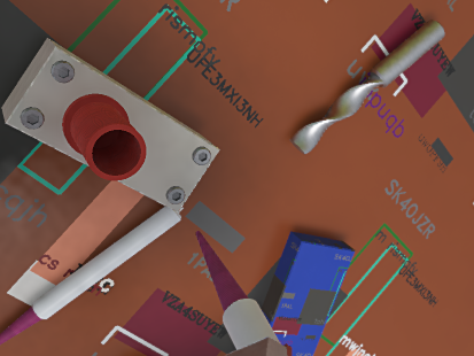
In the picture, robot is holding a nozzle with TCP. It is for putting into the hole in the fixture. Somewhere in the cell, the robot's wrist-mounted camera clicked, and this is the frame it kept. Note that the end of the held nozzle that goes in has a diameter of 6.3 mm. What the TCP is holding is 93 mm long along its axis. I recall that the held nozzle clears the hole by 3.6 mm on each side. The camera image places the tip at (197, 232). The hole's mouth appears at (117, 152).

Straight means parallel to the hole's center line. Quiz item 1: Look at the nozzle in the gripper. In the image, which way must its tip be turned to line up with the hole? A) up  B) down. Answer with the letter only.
B
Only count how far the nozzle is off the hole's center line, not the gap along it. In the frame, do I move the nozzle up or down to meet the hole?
up
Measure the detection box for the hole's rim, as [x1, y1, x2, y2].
[92, 129, 140, 175]
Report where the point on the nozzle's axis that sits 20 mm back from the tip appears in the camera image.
(226, 285)
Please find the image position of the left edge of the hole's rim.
(92, 156)
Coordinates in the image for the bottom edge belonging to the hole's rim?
(119, 175)
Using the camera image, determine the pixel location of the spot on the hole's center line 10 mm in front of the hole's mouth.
(125, 163)
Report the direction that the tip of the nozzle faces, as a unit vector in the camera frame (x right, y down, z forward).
[-0.44, -0.53, 0.73]
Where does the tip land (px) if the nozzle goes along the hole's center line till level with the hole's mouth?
(160, 187)
